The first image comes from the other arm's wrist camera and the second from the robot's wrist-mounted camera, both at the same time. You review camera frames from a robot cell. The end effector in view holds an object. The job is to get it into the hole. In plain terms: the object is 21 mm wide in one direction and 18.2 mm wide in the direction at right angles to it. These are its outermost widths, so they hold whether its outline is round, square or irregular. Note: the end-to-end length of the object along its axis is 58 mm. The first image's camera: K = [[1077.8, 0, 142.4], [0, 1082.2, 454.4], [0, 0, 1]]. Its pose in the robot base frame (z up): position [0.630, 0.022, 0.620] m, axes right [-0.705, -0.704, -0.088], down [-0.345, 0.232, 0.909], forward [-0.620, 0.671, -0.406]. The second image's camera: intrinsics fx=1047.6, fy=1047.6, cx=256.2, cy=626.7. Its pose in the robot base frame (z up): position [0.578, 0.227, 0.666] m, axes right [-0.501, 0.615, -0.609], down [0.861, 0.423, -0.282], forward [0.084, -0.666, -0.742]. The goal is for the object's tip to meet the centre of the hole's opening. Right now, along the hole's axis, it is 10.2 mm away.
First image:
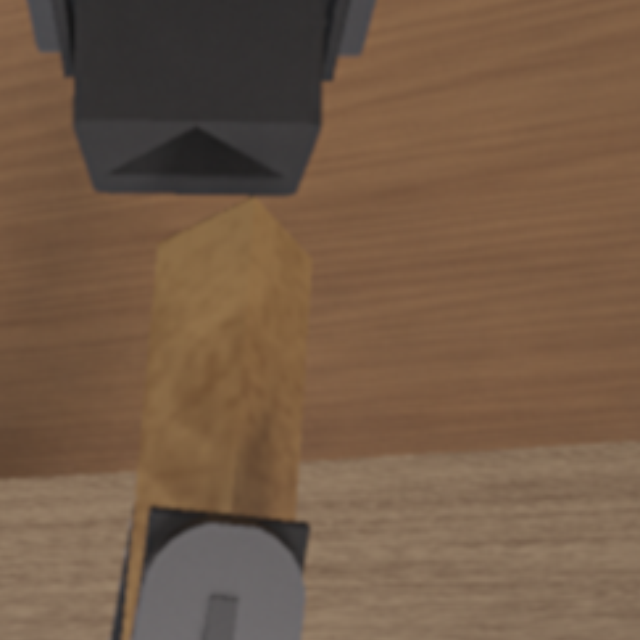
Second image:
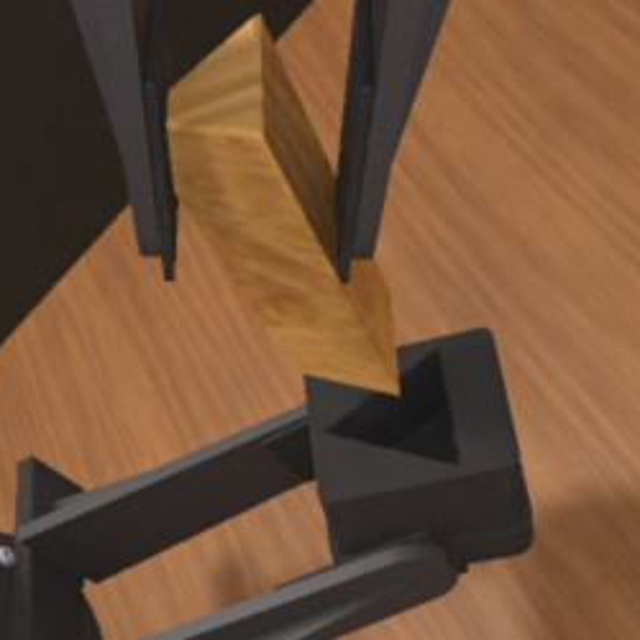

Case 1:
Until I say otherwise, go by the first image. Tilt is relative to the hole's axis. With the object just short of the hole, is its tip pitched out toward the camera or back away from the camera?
Back away from the camera

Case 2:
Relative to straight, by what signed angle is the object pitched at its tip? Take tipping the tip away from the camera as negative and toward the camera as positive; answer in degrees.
-9.4°

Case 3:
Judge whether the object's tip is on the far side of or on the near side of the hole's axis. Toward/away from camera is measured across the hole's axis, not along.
near side

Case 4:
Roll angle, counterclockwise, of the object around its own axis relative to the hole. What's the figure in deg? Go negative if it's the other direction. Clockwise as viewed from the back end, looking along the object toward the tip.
-4.3

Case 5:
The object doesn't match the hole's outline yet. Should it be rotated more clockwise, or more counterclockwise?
It should be rotated more counterclockwise.

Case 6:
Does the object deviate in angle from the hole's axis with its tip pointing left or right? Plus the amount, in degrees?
2.8 degrees right

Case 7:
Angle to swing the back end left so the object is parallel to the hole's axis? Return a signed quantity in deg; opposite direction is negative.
-2.8
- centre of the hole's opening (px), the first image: (195, 162)
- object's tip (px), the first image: (241, 230)
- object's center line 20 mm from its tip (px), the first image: (230, 380)
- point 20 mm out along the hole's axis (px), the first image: (191, 311)
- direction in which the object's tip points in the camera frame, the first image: [0.09, -0.98, 0.17]
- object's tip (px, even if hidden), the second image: (361, 354)
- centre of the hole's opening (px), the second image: (406, 413)
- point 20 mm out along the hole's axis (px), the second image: (390, 336)
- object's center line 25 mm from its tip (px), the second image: (309, 259)
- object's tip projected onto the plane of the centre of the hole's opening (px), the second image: (370, 392)
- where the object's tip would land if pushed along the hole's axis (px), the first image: (243, 151)

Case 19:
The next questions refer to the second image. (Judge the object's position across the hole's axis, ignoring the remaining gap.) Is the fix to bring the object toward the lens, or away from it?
Toward the lens, 6.5 mm.

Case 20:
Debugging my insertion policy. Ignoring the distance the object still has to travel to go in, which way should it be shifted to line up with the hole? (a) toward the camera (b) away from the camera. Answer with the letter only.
a
